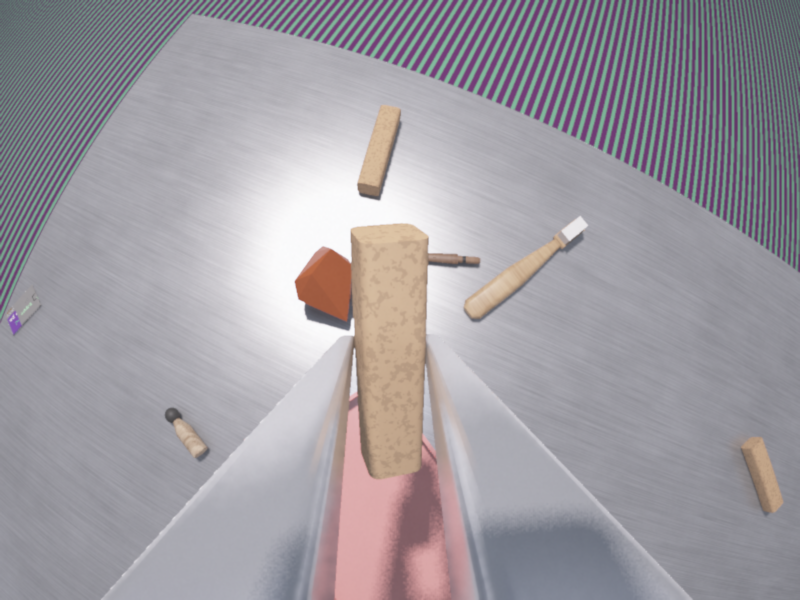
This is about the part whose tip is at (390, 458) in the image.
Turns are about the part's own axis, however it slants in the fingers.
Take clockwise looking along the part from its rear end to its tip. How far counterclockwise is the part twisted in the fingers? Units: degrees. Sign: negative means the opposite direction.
+15.7
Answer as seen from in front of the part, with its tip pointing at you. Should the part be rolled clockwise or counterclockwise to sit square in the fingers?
counterclockwise
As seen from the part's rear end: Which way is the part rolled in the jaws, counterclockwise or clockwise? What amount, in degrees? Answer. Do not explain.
counterclockwise, 15.7°
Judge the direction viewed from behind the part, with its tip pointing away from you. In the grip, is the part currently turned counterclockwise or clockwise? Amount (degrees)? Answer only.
counterclockwise, 15.7°
